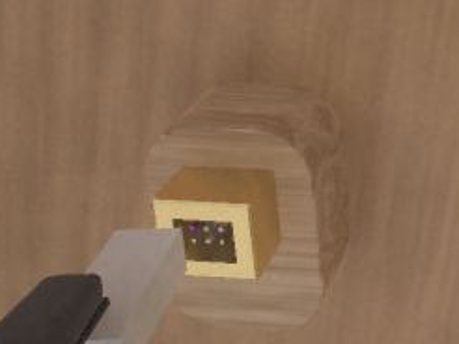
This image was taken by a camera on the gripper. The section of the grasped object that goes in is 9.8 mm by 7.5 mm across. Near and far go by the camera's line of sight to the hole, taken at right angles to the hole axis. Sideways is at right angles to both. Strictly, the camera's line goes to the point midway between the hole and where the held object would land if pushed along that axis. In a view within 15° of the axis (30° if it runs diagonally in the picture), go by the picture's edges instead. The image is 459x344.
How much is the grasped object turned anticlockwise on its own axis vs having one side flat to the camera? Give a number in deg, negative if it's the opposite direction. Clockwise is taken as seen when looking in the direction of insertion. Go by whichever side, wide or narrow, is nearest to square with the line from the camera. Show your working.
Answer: Across its leading end, its midline runs from (120, 249) to (185, 247)
Square to the camera, that would run from (123, 234) to (181, 262)
So it's rolled about 34° anticlockwise
Answer: 34
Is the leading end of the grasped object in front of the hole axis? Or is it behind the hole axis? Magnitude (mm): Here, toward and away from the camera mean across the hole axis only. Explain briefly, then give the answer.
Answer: Leading end at (152, 248), hole at (204, 241)
Gap along the axis ≈ 9.1 mm
Pushed straight in, it lands at (183, 210)
Its miss has a component of 13.3 px toward the viewer
Scale that way ≈ 4.93 px/mm
Offset = 13.3 / 4.93 = 2.7 mm
Answer: 2.7 mm in front
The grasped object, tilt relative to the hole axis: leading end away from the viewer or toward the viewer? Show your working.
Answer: If it were straight, the grasped object would be seen about 48° from end-on
It's seen about 42° from end-on
Its rear end leans 48 - 42 = 6° toward the viewer, so its leading end points away from the viewer
Answer: away
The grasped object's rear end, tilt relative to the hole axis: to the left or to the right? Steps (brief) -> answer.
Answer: Leading end at (152, 248)
10 mm back along its center line: (122, 296)
If it were straight, that would be at (113, 297)
The difference has a component of 7.2 px to the right
At about 7.13 px/mm, that's 7.2 / 7.13 = 1.0 mm
Its rear end leans asin(1.0 / 10) = 6° that way, so its leading end points to the left
Answer: right
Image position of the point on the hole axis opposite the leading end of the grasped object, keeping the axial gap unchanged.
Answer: (175, 281)
